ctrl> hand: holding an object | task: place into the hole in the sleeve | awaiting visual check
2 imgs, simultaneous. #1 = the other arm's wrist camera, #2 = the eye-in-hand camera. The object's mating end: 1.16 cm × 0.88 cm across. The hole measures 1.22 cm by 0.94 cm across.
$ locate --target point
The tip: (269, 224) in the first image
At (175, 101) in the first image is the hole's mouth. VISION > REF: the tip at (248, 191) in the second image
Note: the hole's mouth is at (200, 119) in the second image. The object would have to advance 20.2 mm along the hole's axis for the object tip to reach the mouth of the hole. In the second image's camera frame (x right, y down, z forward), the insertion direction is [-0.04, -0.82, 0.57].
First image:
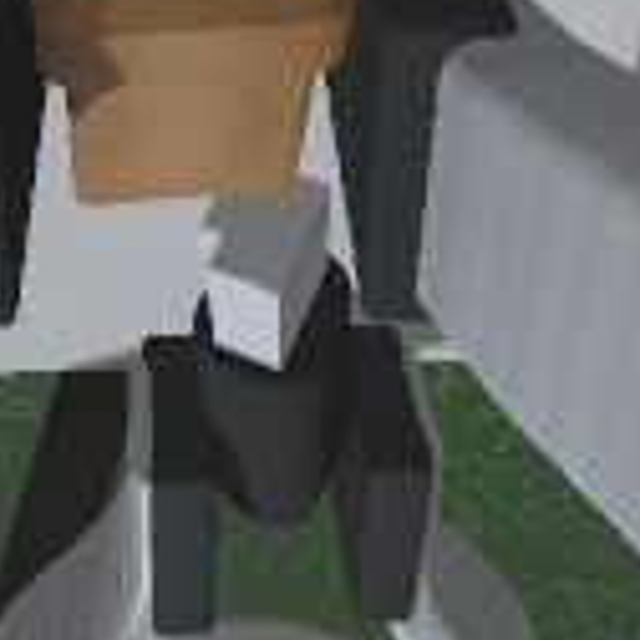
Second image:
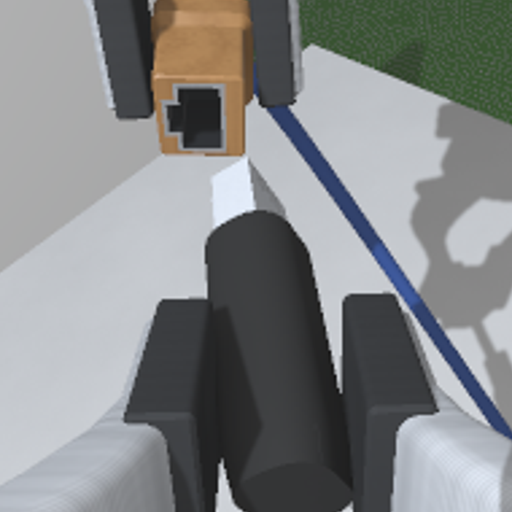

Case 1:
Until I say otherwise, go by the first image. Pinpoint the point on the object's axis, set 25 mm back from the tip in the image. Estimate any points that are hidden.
(274, 350)
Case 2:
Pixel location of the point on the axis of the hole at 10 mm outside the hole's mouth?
(172, 166)
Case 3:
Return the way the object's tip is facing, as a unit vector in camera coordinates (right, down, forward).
[-0.06, -0.64, -0.76]
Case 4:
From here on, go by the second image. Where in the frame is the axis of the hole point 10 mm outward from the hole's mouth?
(198, 155)
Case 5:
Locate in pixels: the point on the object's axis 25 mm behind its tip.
(264, 300)
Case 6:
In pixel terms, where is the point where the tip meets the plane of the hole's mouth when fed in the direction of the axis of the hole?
(248, 115)
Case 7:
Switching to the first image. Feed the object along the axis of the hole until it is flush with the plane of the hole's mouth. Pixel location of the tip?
(291, 103)
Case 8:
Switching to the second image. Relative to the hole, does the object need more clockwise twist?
Yes.
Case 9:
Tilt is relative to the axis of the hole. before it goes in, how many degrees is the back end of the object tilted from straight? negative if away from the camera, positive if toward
+5°
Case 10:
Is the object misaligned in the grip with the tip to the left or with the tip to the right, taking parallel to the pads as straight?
left
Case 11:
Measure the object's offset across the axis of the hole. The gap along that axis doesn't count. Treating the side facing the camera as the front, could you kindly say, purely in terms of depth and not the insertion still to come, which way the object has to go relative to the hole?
Toward the back
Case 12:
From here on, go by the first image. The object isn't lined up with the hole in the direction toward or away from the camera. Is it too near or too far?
Too far
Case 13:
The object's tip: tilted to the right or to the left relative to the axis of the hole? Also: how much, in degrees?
6 degrees left
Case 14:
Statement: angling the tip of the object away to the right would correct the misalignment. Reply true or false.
true
